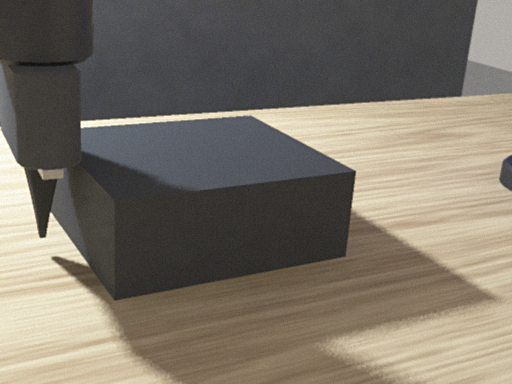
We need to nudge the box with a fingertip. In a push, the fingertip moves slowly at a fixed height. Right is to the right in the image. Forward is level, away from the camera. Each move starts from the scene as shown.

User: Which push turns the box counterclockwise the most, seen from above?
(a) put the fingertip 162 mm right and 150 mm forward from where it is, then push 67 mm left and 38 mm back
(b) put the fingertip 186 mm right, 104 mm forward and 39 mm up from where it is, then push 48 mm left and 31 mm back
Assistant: (a)

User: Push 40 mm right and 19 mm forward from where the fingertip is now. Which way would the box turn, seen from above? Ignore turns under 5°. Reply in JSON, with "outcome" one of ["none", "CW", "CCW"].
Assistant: {"outcome": "none"}

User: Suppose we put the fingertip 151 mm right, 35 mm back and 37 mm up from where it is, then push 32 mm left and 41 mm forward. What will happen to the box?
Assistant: It slides along with almost no turn.

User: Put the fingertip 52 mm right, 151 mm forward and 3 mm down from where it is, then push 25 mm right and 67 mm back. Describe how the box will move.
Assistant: It slides along with almost no turn.

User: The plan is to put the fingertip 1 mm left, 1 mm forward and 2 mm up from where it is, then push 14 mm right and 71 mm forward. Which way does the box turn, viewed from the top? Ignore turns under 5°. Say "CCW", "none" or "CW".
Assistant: CW

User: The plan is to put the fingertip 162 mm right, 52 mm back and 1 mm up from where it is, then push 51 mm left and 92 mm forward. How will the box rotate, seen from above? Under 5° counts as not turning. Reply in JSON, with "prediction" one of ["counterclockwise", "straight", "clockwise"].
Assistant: {"prediction": "counterclockwise"}

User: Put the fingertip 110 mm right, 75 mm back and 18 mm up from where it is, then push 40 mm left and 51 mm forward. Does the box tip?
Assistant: No.

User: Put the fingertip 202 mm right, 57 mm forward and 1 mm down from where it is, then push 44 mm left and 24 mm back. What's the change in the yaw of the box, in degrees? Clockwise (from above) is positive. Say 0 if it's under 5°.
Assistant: 9

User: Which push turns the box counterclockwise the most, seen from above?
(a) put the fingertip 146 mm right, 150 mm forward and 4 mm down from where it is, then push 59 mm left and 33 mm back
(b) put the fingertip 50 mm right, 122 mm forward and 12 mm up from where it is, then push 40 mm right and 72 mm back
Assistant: (a)
